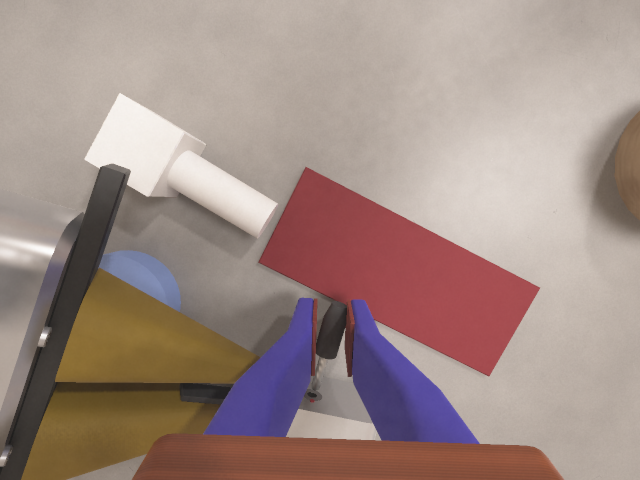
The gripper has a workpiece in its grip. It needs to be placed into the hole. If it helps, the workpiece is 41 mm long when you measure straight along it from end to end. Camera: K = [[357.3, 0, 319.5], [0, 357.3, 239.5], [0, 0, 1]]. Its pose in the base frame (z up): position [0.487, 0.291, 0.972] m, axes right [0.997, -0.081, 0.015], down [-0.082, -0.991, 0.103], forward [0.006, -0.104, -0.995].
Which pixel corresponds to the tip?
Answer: (314, 388)
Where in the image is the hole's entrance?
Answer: (312, 394)
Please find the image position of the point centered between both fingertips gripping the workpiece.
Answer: (331, 322)
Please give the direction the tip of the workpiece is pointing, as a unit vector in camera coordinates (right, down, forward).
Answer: [-0.26, 0.95, 0.19]
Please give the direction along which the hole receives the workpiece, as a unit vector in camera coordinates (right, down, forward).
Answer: [-0.22, 0.97, 0.10]
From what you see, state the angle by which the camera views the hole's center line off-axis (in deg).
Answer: 61.3°
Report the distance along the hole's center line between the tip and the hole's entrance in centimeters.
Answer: 0.2 cm
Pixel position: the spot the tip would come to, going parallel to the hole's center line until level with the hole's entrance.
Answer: (314, 391)
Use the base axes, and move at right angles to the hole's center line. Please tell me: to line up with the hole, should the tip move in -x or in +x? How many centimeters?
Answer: -x, 0.1 cm
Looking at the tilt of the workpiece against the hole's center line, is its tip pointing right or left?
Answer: left
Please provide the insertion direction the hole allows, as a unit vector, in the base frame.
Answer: [-0.30, -0.95, 0.00]
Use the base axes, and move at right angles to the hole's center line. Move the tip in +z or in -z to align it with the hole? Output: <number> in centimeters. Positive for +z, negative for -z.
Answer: +0.3
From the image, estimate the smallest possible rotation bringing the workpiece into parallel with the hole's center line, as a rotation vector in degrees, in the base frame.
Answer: [-5, 2, 2]
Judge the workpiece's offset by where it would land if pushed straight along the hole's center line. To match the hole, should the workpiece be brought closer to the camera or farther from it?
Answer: Closer
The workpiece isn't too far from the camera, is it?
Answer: Yes, it is.
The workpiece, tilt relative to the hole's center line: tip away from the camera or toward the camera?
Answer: away
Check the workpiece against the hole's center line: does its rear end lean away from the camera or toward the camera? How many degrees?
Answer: toward, 5.4°
